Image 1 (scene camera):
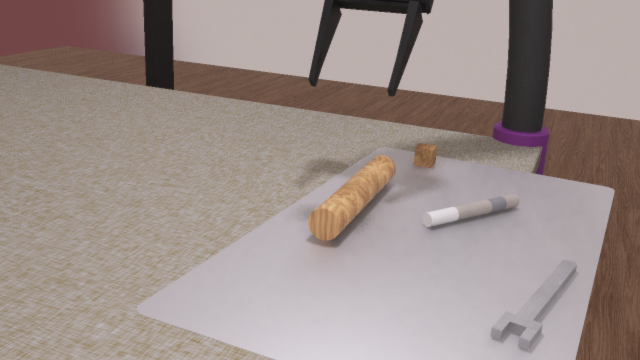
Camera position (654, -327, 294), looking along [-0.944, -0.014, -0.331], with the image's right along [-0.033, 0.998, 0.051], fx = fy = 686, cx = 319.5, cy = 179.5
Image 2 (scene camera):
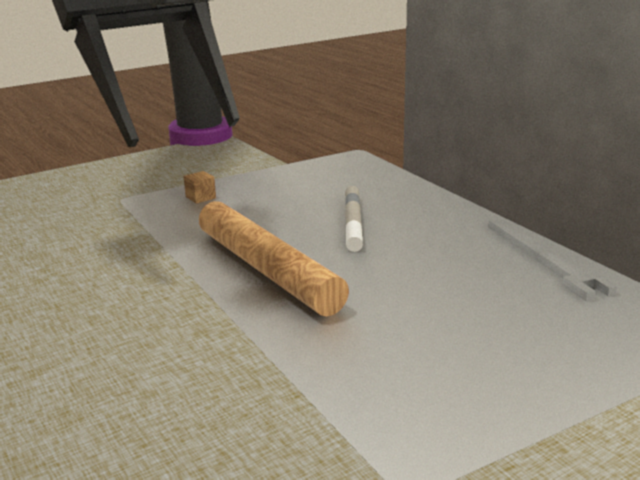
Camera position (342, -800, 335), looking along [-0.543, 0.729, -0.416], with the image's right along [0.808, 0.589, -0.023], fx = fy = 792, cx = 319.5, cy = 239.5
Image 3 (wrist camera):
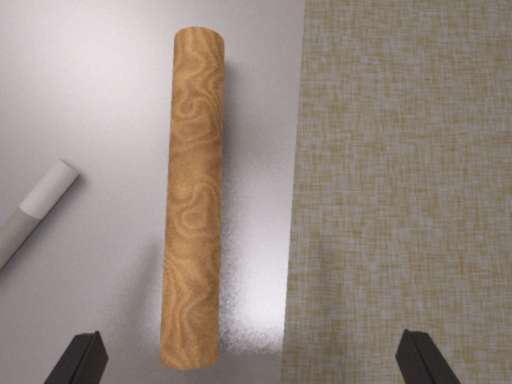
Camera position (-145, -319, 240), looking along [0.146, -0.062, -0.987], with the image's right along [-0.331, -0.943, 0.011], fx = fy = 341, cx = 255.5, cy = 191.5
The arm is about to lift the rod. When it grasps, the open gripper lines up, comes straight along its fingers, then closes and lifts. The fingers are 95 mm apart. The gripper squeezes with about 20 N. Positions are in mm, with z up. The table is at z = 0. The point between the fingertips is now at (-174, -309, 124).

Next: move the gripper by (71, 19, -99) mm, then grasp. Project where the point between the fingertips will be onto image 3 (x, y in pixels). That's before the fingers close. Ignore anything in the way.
(187, 199)

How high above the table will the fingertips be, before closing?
25 mm

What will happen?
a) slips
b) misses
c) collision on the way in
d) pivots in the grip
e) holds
e

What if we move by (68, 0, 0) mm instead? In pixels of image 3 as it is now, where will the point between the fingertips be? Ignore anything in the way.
(189, 151)
